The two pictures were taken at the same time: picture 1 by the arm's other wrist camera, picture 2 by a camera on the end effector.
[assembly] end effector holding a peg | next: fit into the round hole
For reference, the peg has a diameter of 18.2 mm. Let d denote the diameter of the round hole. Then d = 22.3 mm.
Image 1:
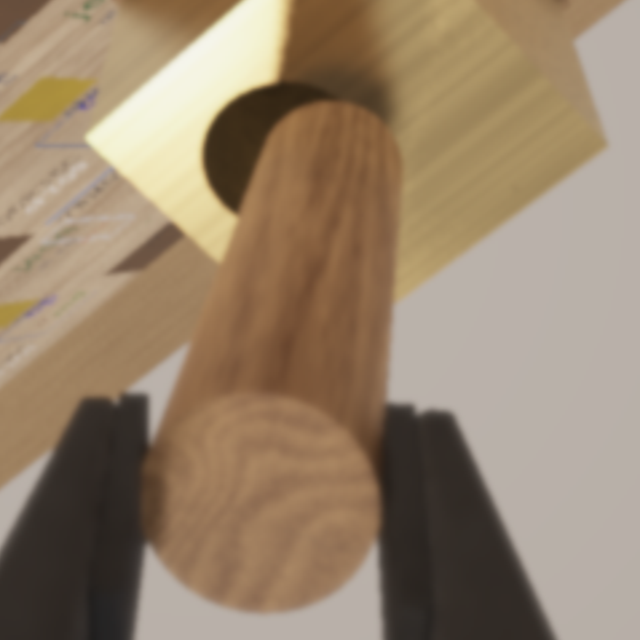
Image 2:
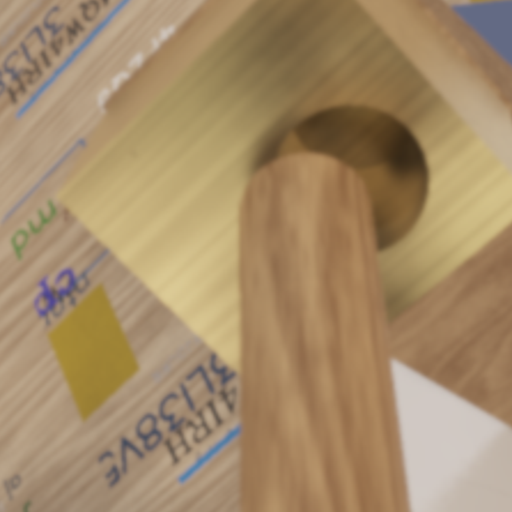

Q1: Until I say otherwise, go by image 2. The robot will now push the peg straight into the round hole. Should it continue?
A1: Not yet. Swing the peg's rear end 5° to the left and 12° toward the viewer, pivoting on its tip. Shift the peg 6.0 mm to the right and 2.4 mm toward the viewer. Then guide it straight in.
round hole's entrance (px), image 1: (283, 157)
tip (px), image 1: (331, 171)
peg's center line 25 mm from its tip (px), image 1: (318, 229)
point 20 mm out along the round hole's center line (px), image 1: (282, 233)
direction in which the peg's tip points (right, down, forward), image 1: [0.13, -0.28, 0.95]
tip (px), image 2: (305, 212)
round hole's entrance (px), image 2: (350, 183)
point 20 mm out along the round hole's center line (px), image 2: (348, 231)
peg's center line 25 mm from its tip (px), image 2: (312, 318)
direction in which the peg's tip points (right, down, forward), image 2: [-0.03, -0.65, 0.76]
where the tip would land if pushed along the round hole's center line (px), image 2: (307, 195)
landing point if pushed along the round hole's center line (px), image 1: (331, 145)
